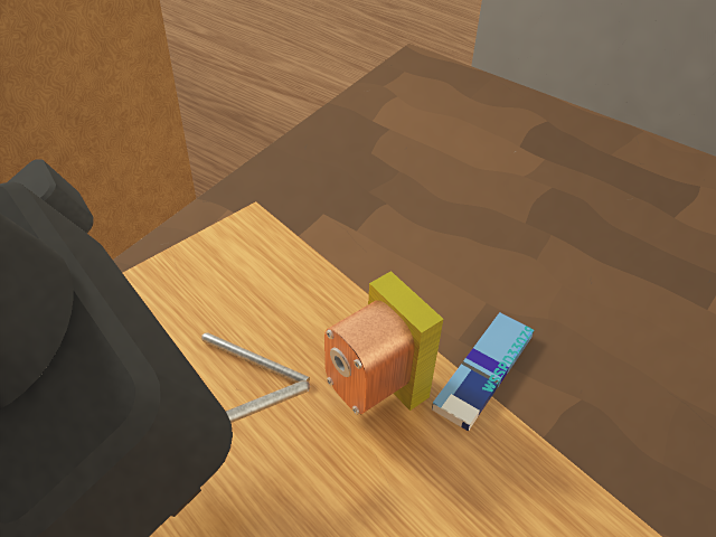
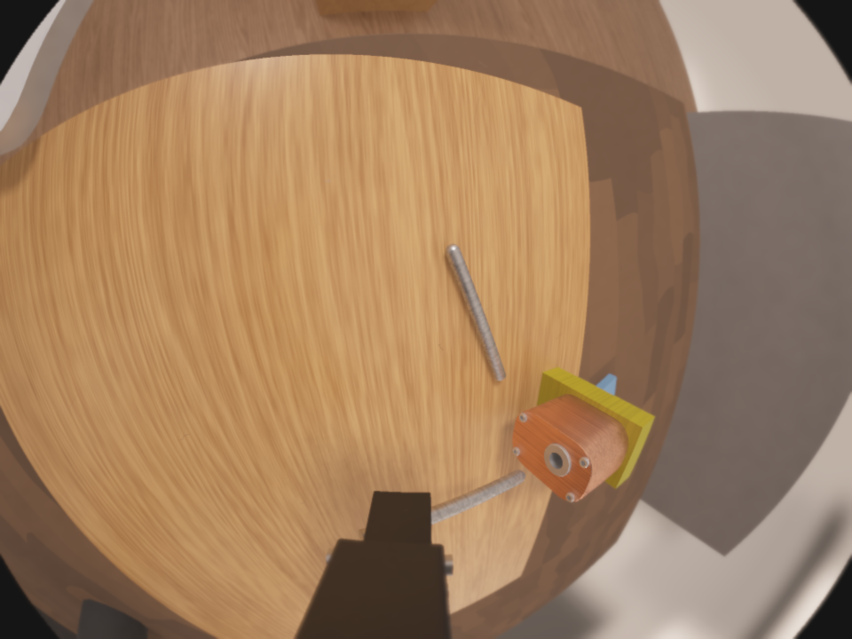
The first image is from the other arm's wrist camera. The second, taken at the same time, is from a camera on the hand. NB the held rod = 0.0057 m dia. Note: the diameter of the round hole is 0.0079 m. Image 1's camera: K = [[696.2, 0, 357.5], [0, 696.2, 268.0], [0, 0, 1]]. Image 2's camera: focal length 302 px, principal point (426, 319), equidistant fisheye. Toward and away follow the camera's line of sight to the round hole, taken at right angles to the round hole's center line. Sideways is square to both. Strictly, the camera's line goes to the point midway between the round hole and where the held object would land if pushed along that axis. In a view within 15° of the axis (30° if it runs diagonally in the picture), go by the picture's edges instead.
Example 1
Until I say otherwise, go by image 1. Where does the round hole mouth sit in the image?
(339, 363)
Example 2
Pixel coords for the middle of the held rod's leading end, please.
(309, 384)
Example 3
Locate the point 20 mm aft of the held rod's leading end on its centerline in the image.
(269, 400)
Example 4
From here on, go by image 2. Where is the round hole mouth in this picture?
(555, 460)
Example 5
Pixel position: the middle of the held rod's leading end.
(522, 474)
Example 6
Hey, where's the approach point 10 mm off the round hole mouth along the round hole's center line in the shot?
(539, 470)
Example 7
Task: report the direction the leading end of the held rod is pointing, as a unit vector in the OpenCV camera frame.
[0.85, -0.02, 0.53]
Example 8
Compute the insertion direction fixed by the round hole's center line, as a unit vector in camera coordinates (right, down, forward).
[0.90, -0.12, 0.41]
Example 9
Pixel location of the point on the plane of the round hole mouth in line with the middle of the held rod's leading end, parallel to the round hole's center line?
(552, 458)
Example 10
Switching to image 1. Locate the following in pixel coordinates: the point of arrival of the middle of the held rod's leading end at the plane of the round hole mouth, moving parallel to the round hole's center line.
(339, 365)
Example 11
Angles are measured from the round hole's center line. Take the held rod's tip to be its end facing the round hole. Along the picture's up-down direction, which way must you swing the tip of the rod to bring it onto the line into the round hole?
Upward
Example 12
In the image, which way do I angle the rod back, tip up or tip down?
Tip up
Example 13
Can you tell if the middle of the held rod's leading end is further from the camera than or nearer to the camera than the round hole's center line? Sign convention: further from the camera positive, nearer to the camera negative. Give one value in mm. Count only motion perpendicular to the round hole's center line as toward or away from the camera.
1.8
